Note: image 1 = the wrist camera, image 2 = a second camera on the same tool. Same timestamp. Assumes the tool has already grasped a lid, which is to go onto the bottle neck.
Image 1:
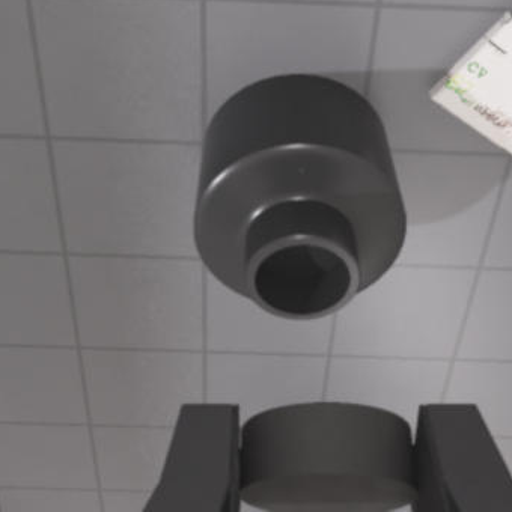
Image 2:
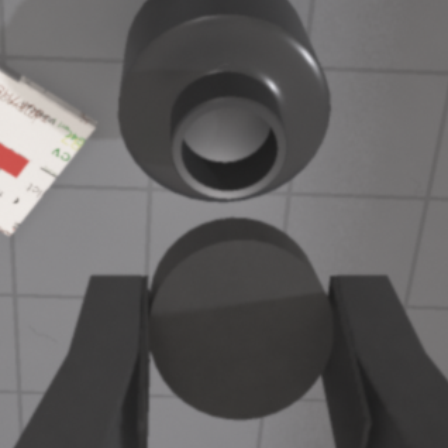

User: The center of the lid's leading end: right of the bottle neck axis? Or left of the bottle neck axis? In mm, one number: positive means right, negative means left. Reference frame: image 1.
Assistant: 3

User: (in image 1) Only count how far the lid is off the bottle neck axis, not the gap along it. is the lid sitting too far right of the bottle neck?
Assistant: yes

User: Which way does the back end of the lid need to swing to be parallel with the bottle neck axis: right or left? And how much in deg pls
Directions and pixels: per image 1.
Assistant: 2° right

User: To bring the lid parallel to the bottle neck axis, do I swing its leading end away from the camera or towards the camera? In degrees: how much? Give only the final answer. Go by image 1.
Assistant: 18° away

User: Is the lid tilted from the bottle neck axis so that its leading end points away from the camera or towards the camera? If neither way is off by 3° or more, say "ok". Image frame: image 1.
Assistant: towards

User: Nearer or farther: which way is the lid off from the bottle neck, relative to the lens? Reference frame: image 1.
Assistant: Nearer

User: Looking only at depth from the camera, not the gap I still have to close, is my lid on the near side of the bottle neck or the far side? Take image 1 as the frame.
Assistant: It's on the near side.
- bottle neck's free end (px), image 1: [302, 281]
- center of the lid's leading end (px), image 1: [325, 430]
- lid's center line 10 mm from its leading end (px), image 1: [327, 488]
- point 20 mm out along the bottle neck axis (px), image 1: [306, 346]
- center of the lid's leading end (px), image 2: [234, 300]
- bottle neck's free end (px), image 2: [229, 150]
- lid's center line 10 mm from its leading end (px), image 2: [240, 326]
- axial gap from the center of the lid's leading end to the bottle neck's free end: 44 mm
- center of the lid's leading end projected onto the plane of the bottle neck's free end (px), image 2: [219, 166]
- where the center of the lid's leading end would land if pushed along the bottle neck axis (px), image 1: [312, 267]

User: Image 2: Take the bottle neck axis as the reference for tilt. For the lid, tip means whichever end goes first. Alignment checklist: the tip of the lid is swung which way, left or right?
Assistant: left

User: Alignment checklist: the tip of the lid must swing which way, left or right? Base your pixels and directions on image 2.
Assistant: right
